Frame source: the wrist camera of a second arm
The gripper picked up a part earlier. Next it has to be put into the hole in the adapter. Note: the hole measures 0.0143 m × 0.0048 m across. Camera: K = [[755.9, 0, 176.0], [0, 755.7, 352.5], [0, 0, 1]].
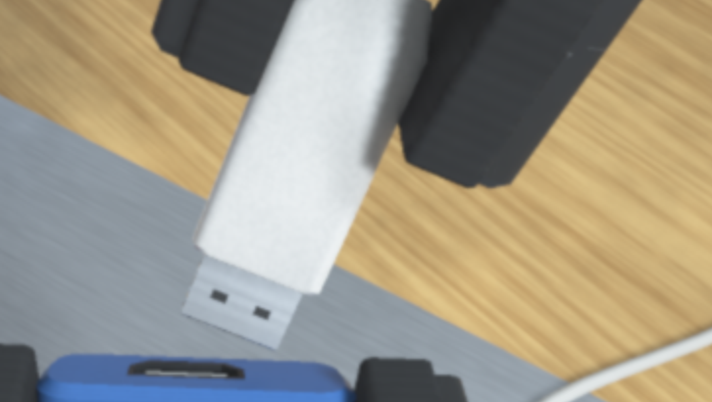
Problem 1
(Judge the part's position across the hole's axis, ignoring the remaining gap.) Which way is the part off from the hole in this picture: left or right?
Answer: right
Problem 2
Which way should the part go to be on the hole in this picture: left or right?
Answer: left
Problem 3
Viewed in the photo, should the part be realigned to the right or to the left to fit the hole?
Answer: Left
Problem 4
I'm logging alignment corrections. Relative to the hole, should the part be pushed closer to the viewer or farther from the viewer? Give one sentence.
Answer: It should be pushed closer to the viewer.
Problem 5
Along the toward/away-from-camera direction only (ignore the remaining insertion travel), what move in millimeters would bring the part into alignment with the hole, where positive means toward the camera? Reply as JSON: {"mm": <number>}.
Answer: {"mm": 2.5}
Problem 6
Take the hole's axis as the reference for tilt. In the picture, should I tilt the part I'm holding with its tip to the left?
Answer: No
